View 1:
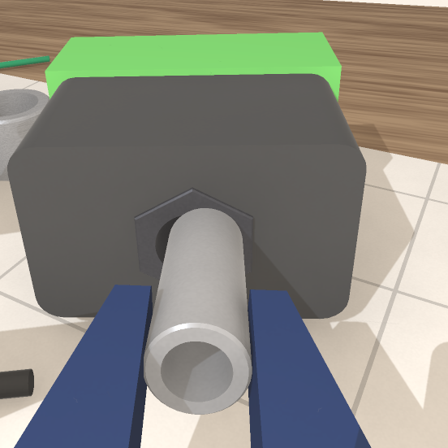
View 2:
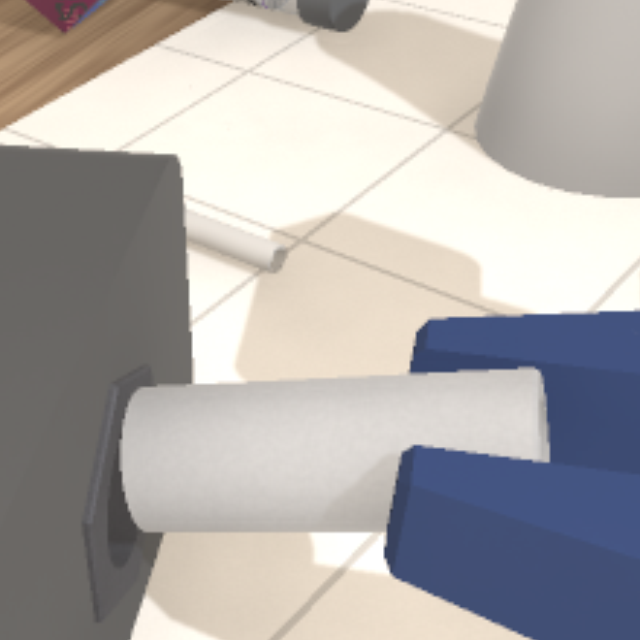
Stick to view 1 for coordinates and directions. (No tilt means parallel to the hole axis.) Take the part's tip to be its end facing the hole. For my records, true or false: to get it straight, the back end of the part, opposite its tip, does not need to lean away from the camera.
False
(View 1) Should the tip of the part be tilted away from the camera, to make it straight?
No
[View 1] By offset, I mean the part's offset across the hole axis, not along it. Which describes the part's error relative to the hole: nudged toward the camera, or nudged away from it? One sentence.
It's nudged toward the camera.
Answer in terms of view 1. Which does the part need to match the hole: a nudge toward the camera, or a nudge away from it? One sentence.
It needs a nudge away from the camera.
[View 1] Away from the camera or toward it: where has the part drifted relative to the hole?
Toward it
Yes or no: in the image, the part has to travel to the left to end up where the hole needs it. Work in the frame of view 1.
Yes
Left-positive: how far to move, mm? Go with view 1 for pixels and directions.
2.8 mm
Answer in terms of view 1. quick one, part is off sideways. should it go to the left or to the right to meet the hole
to the left
